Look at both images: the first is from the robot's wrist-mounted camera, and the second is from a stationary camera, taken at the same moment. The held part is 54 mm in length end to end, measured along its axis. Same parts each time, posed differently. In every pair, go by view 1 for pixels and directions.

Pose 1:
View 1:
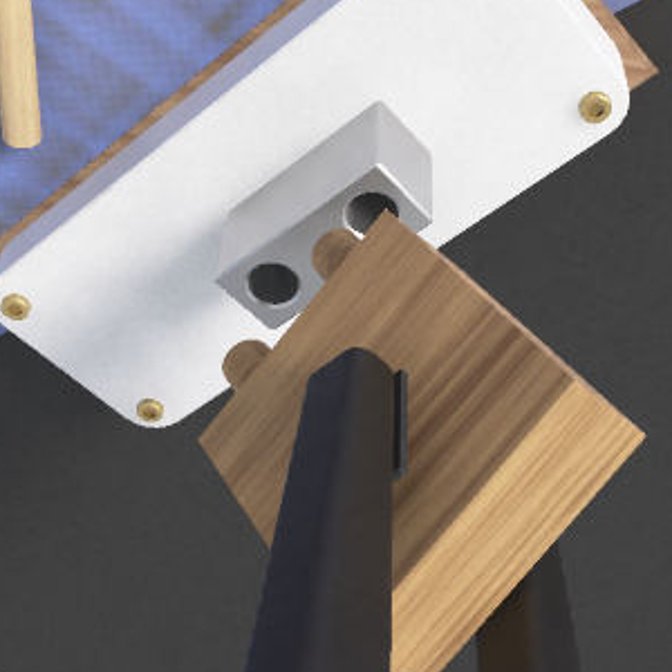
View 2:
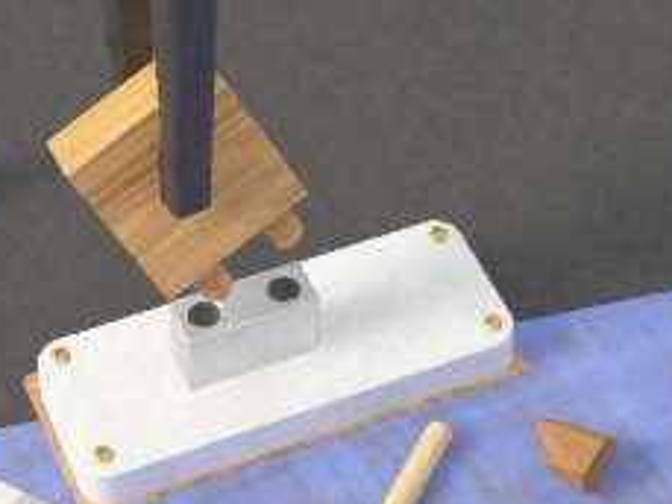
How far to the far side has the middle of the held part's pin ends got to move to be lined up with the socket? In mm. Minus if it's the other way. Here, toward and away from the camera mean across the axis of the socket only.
1.1
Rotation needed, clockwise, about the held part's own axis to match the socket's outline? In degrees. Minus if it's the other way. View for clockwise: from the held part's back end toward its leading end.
3
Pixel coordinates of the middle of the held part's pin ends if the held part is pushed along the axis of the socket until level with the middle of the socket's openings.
(296, 243)

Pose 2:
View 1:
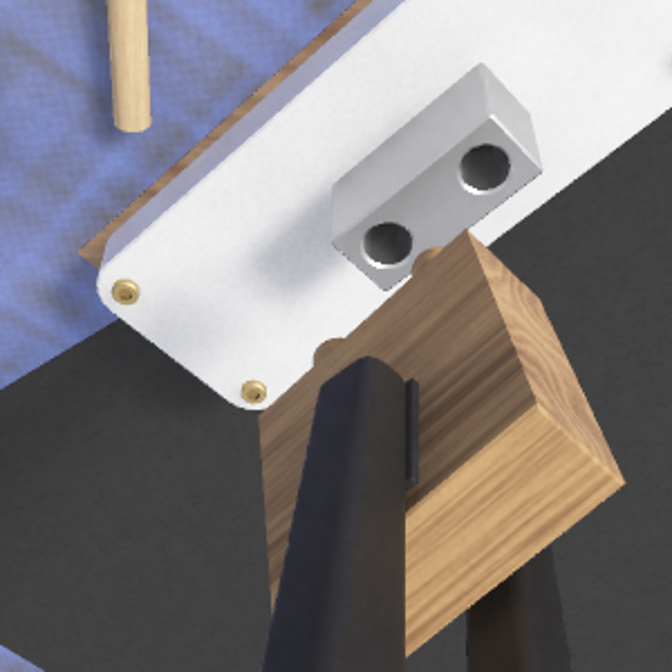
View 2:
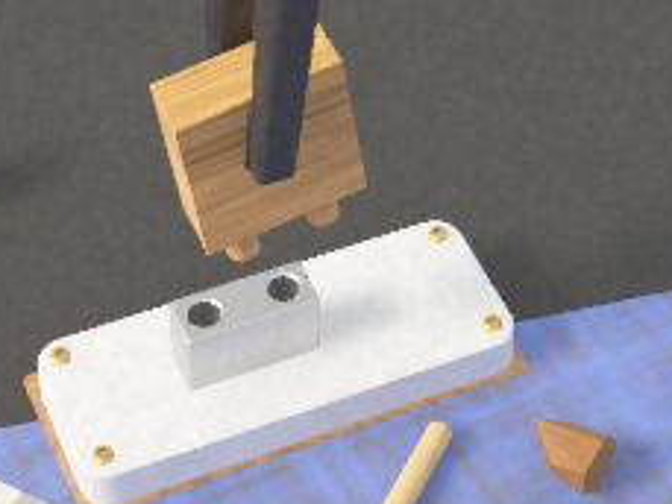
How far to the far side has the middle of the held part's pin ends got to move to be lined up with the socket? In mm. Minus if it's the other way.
-4.3
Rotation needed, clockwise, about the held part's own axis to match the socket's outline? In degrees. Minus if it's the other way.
1
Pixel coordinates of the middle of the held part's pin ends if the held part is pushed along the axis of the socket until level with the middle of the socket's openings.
(383, 236)

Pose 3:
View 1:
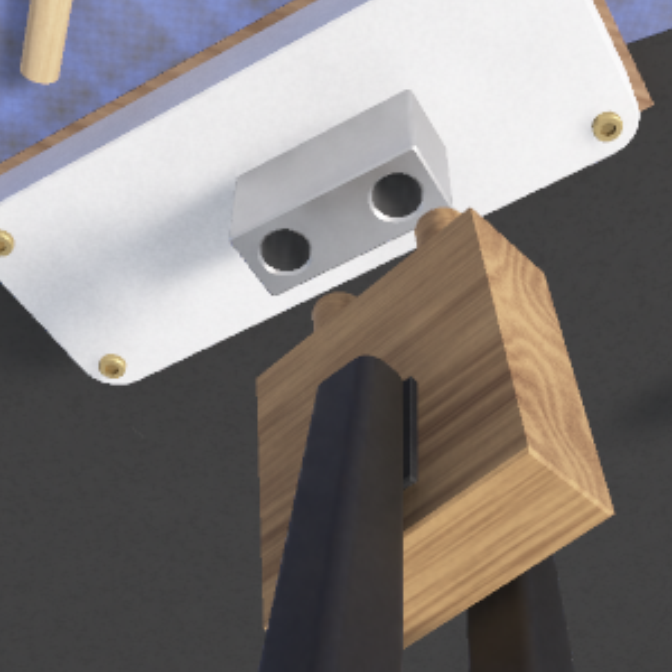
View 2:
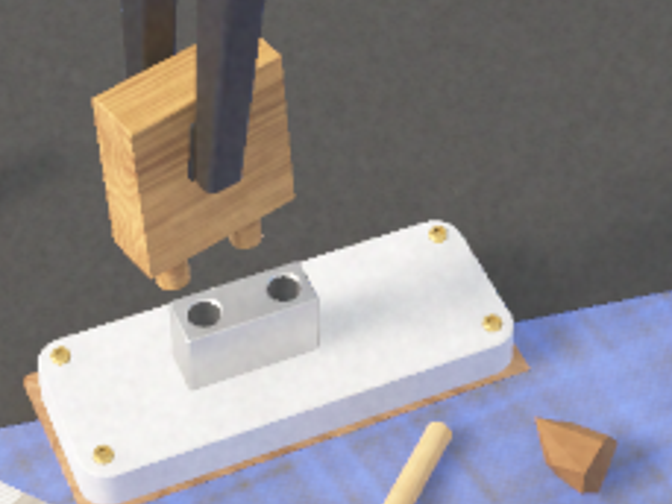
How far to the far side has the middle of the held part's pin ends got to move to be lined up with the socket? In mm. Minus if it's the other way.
3.9
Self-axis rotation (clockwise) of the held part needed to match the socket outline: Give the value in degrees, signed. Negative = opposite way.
14
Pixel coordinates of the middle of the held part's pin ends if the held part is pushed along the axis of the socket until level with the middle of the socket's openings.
(385, 202)

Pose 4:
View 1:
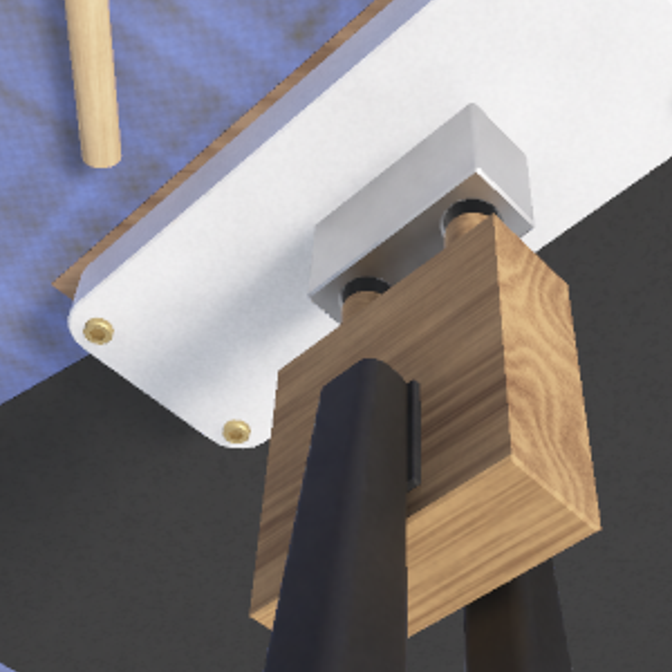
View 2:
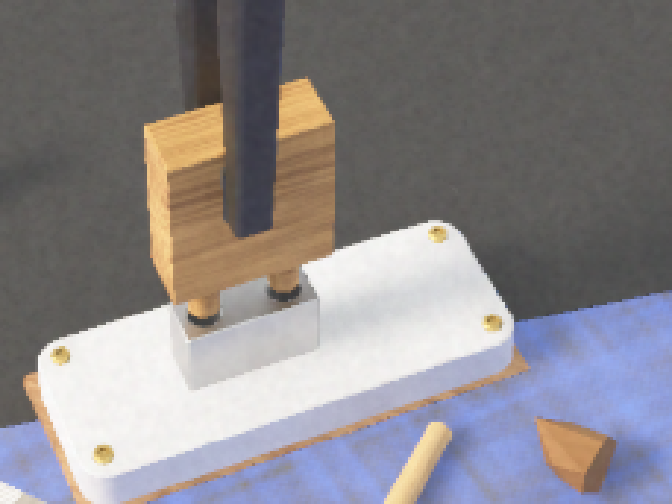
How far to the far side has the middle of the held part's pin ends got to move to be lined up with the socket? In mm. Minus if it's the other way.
0.0
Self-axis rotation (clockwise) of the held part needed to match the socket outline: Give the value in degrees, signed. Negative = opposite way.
0
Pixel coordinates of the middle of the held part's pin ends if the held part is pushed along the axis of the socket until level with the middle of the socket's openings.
(418, 263)

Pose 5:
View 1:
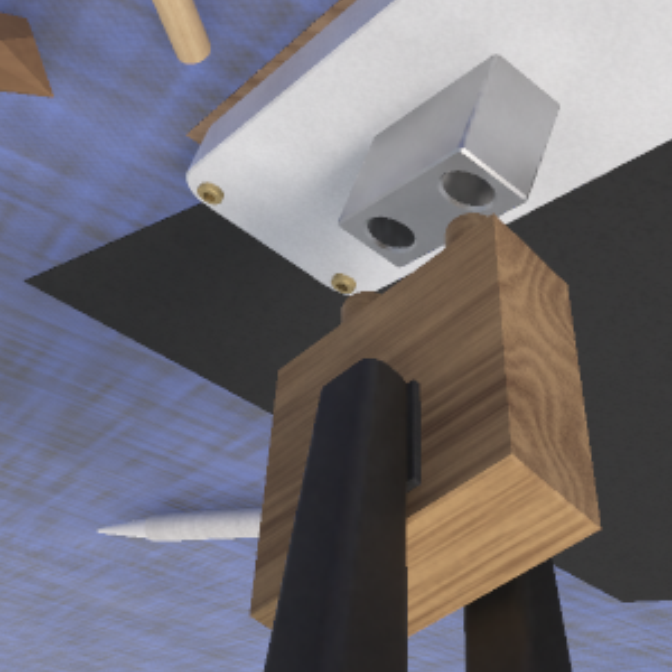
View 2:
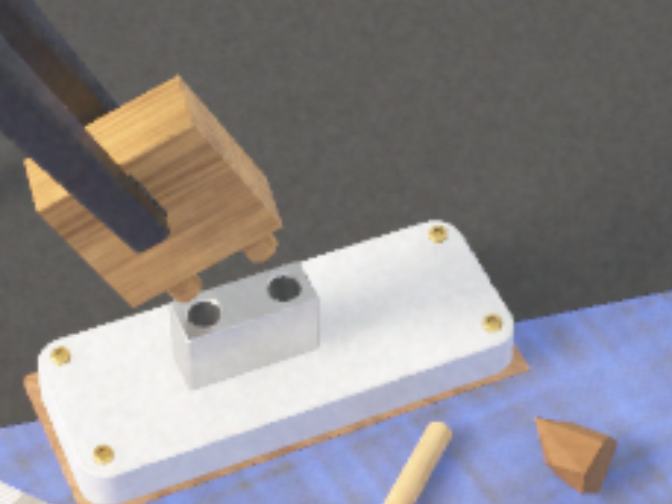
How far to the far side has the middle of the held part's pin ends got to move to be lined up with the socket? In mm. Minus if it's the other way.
3.6
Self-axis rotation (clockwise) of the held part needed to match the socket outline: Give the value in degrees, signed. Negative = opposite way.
-8
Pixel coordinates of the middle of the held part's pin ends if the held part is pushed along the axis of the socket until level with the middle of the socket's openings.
(444, 205)

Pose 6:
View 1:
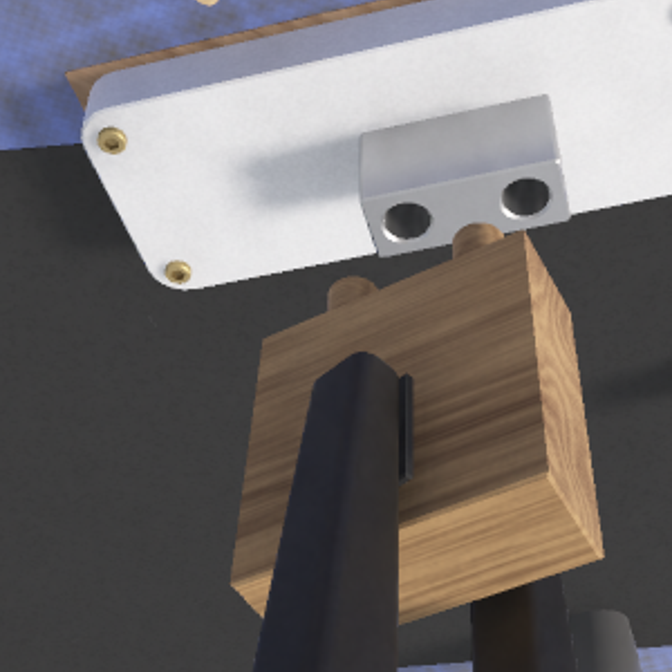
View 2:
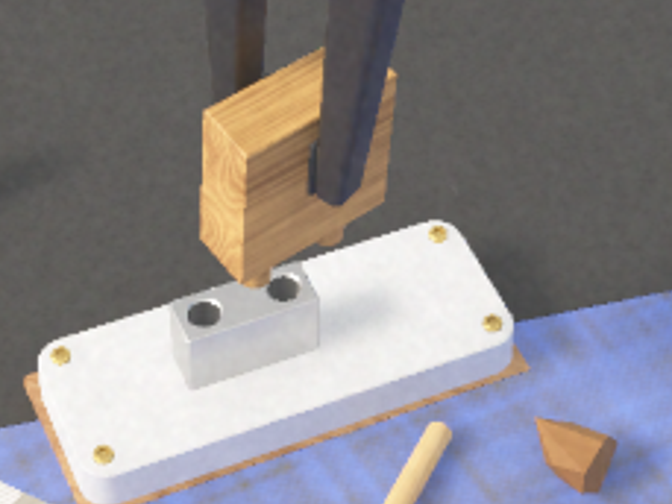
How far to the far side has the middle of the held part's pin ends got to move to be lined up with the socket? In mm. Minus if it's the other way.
13.3
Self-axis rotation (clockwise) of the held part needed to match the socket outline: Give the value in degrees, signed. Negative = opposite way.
14
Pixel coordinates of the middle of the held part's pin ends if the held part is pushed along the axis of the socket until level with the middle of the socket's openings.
(410, 146)
